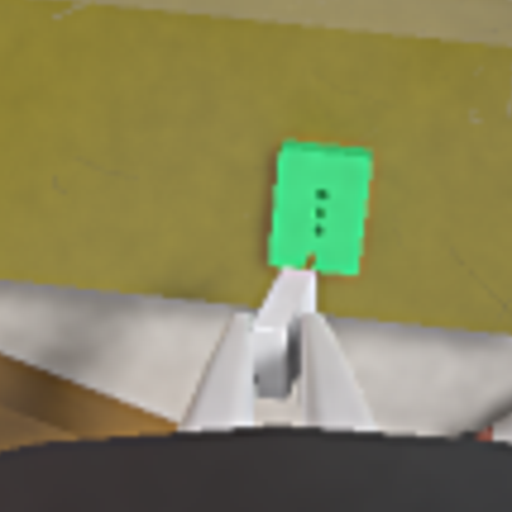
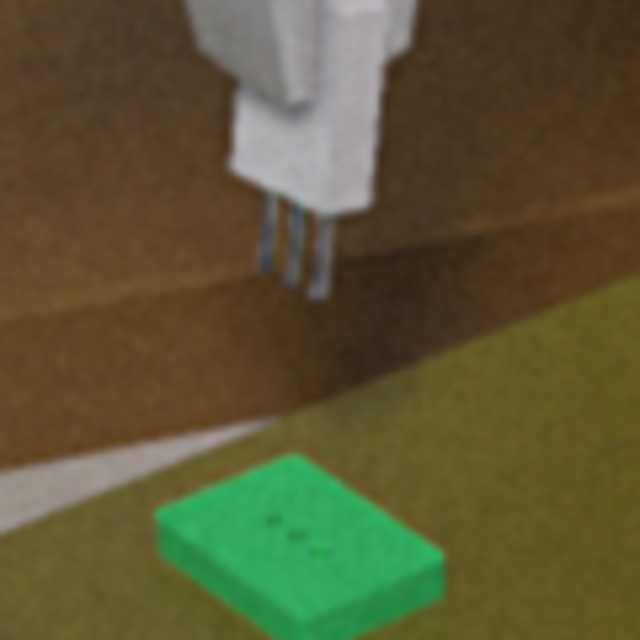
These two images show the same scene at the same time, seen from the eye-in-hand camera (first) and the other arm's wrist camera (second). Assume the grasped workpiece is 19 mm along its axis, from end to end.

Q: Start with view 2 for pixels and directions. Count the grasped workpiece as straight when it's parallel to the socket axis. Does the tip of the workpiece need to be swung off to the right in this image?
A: Yes.

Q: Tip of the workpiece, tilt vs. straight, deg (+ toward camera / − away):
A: 7°

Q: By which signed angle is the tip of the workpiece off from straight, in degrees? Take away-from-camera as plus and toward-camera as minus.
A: -7°

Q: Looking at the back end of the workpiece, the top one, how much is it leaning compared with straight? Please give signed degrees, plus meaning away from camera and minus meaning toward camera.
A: +7°
